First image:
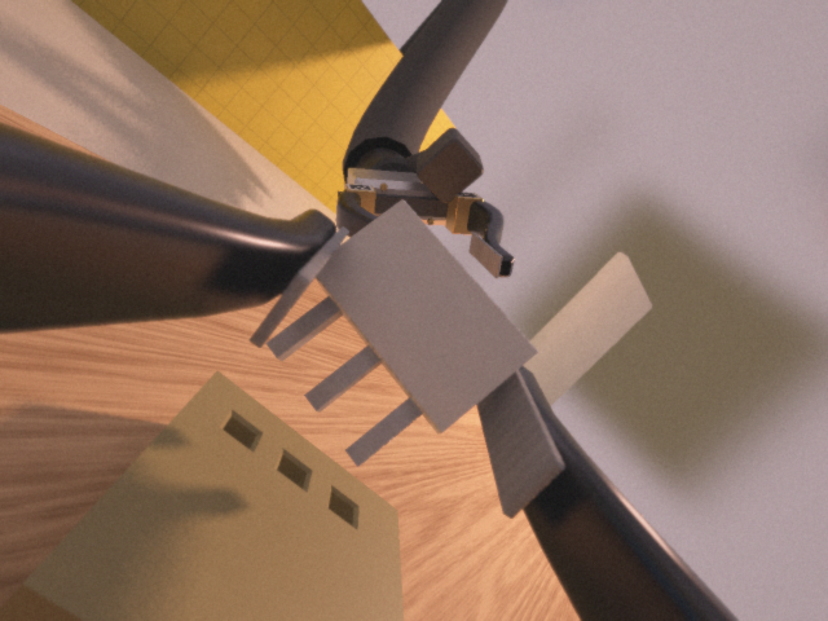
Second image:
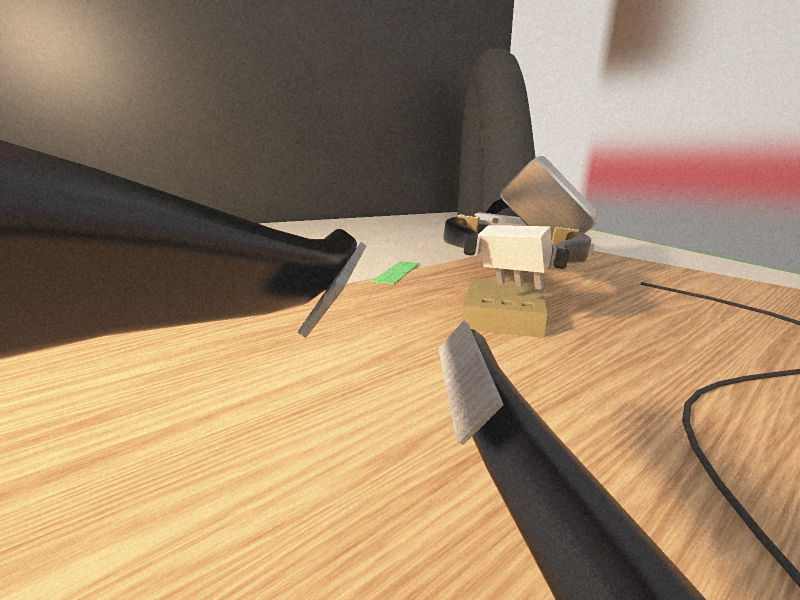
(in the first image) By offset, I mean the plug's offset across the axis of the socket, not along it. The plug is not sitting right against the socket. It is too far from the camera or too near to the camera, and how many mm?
Too near to the camera, by 1 mm.
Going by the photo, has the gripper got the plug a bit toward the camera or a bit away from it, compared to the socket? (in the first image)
A bit toward the camera, 1 mm.
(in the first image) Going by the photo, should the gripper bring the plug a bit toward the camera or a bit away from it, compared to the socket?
A bit away from the camera, 1 mm.
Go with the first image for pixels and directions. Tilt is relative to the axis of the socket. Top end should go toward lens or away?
toward
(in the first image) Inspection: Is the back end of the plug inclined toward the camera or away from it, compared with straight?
The back end is inclined 16° away from the camera.
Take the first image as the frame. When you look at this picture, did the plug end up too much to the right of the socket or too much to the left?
left
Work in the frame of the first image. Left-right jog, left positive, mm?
-6 mm
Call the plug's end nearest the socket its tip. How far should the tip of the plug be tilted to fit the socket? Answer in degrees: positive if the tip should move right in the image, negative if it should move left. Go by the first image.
+8°
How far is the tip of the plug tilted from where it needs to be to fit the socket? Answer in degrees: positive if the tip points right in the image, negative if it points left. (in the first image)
-8°
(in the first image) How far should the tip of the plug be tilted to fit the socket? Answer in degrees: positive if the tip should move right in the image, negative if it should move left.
+8°
